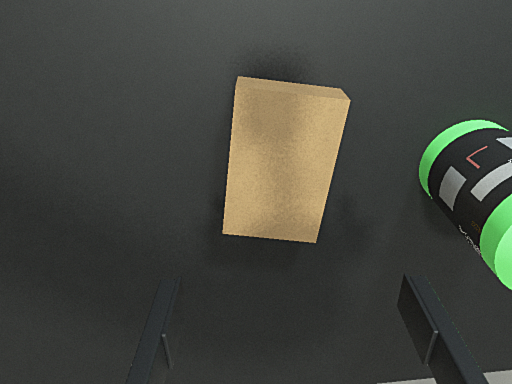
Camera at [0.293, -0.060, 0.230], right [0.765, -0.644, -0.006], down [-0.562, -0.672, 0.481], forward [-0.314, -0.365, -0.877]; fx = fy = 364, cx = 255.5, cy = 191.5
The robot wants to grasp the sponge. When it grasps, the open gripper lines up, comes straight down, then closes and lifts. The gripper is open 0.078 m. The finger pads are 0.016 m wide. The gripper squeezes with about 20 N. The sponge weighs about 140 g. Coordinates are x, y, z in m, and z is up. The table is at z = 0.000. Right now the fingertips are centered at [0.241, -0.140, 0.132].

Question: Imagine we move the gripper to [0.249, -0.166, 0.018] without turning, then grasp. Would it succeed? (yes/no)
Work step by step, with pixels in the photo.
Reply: Open fingertips: [251, 183] and [371, 181]
Their height above the table: 0.018 m
Way in: a finger hits the sponge at [250, 200].
Answer: no

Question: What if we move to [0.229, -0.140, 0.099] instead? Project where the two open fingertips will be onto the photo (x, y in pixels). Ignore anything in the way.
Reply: [178, 253] and [350, 250]

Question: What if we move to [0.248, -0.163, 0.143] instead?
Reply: [237, 342] and [460, 340]

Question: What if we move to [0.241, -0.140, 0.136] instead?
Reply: [181, 301] and [404, 298]

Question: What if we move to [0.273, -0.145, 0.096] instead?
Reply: [260, 202] and [444, 198]
